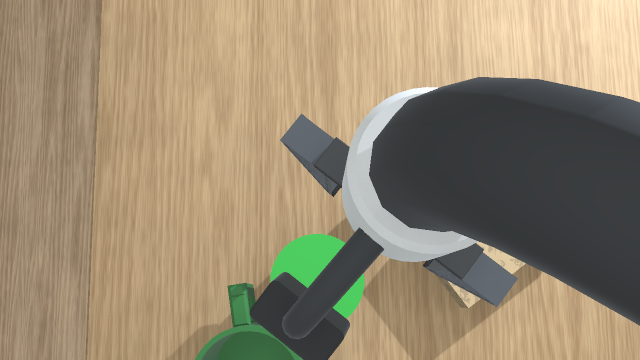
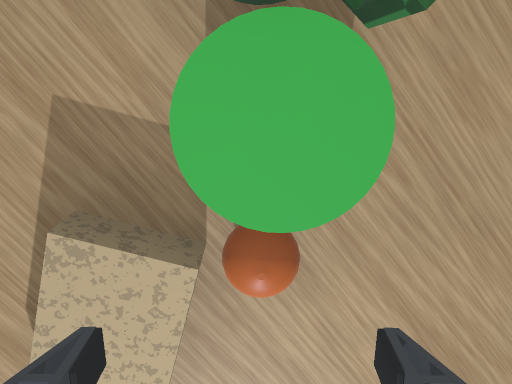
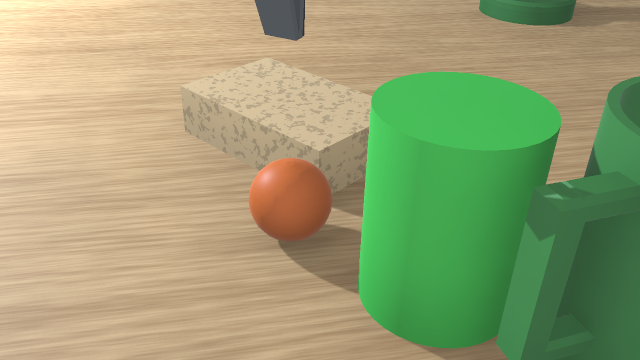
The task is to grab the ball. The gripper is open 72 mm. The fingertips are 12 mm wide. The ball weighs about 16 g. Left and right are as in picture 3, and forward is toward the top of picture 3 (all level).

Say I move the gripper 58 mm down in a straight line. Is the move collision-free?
Yes
